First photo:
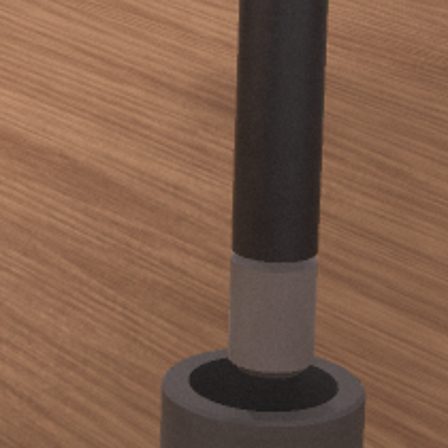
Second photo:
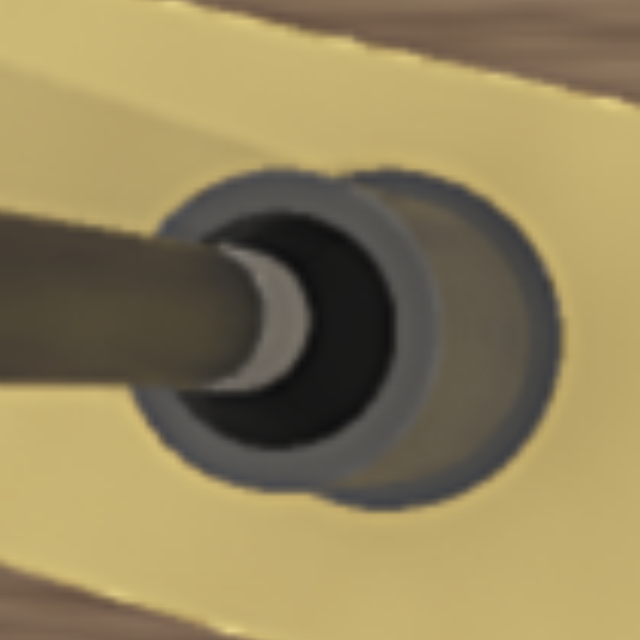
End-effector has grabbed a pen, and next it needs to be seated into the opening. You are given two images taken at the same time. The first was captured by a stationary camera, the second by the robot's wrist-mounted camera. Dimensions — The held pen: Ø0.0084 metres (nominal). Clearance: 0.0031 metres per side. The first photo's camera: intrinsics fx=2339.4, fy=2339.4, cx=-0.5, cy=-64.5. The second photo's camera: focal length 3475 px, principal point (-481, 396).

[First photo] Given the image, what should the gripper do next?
It's lined up and straight, so push it straight in.
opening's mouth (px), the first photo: (263, 383)
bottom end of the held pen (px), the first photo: (270, 366)
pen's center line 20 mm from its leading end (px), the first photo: (277, 168)
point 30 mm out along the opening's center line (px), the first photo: (273, 86)
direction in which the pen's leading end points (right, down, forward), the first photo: [-0.01, 0.98, 0.19]
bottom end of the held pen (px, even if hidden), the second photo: (241, 320)
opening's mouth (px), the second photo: (276, 330)
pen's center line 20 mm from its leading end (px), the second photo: (157, 312)
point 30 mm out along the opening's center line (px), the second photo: (149, 319)
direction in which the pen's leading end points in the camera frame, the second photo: [0.42, 0.00, 0.91]
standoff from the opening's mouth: 0.0023 m
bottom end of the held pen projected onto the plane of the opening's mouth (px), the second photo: (250, 321)
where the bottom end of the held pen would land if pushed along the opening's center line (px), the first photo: (269, 389)
